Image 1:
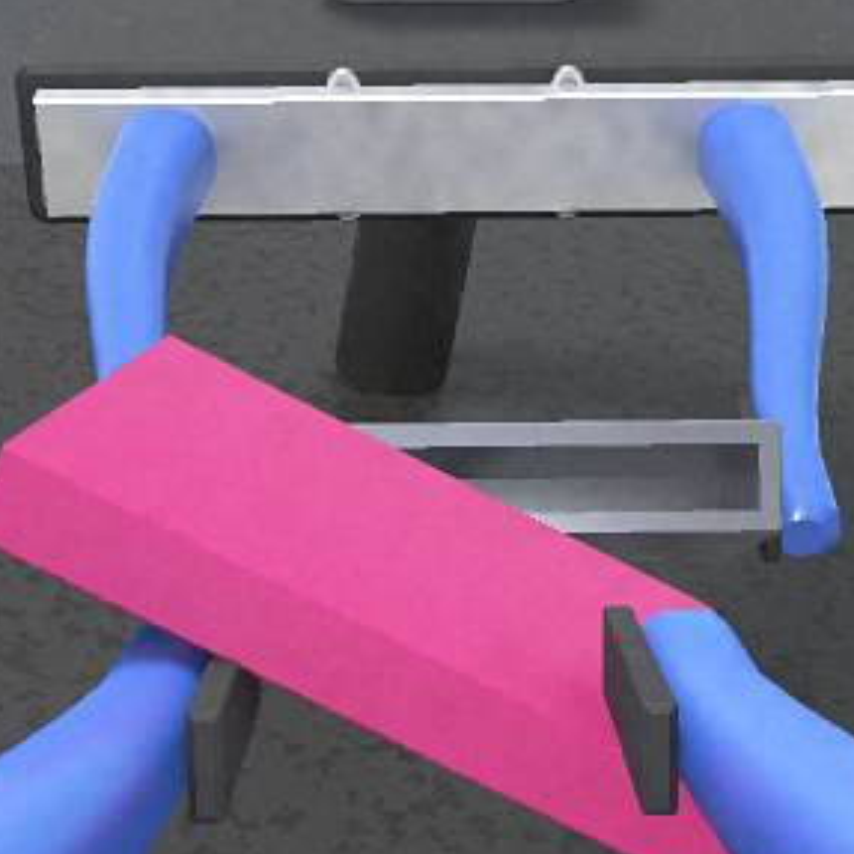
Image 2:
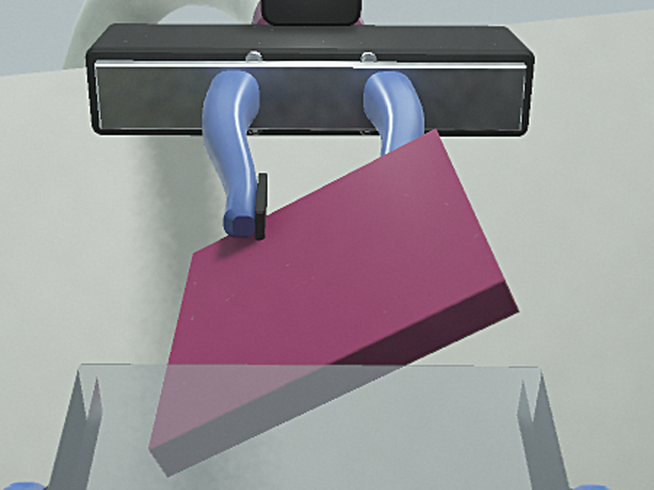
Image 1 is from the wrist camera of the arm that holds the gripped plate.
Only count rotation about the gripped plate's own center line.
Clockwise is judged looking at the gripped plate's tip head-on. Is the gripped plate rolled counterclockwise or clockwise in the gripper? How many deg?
28° counterclockwise

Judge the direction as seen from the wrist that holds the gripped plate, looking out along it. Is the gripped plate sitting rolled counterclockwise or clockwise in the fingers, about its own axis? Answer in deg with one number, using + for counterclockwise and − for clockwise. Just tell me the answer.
-28

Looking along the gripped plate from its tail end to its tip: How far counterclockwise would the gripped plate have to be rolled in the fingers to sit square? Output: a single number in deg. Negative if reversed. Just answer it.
28
